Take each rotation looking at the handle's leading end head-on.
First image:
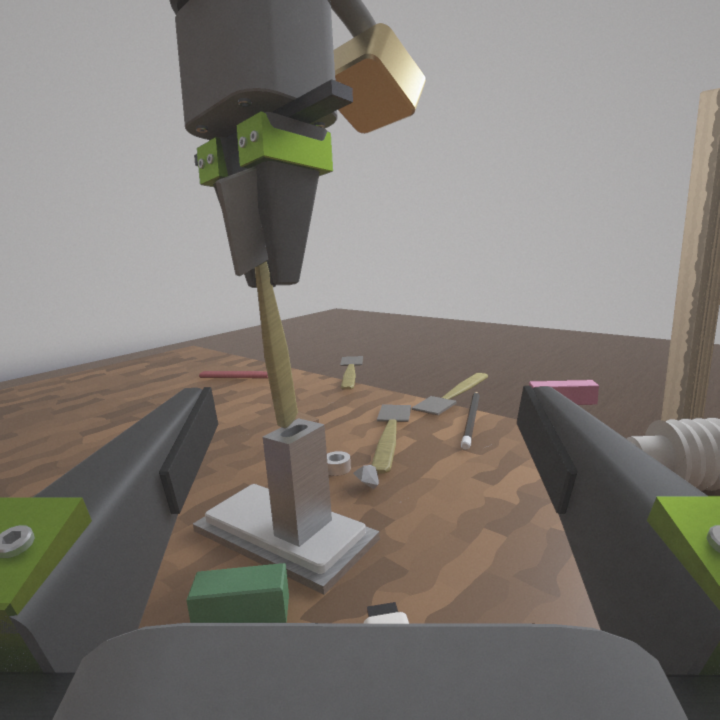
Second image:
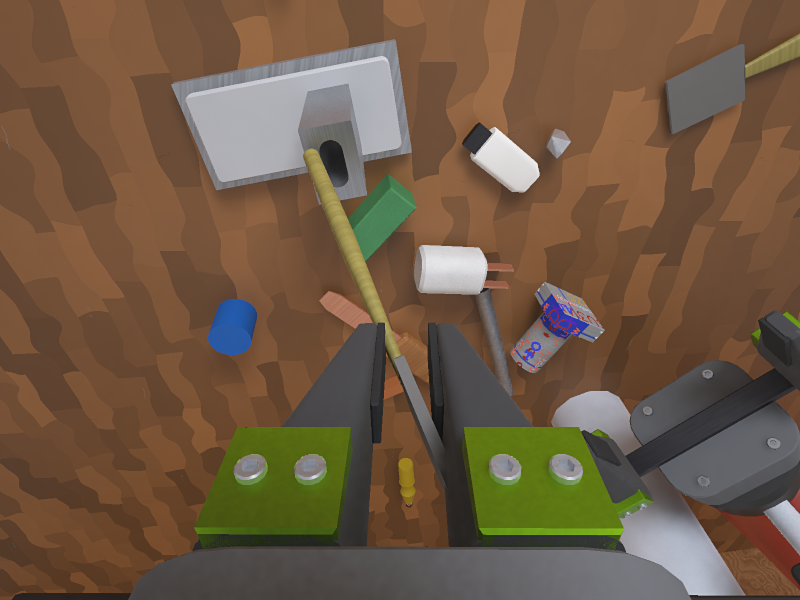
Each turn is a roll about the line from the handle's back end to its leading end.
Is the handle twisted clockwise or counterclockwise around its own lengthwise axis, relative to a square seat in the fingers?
clockwise
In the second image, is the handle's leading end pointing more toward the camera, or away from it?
away
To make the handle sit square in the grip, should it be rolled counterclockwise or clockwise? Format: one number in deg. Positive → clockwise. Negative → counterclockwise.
-8
